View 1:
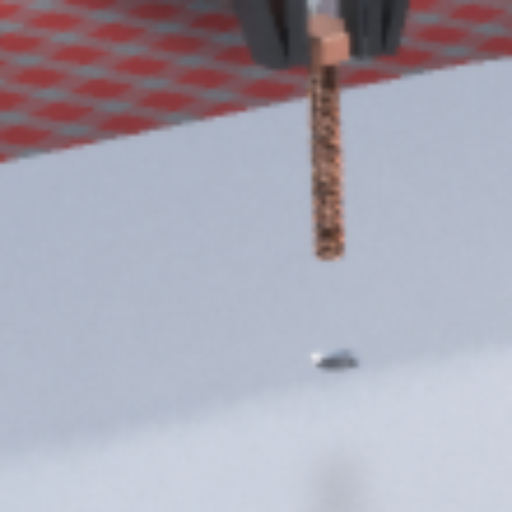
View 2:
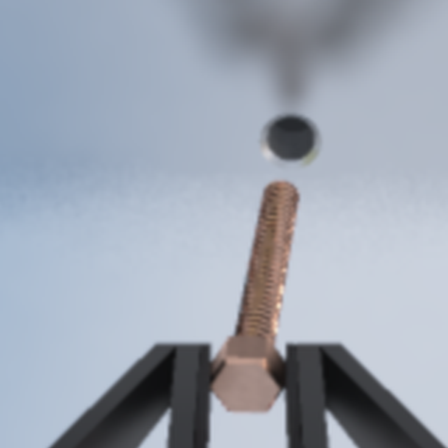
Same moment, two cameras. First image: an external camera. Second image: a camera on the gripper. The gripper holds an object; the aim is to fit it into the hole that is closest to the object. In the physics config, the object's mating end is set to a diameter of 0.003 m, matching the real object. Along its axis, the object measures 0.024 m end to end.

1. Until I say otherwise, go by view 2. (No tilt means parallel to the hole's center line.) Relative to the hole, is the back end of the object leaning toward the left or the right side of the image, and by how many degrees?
Toward the left side, 3 degrees
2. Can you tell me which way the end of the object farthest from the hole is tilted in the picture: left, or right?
Left
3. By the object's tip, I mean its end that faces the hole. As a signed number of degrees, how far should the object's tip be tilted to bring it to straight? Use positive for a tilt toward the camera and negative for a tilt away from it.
-8°
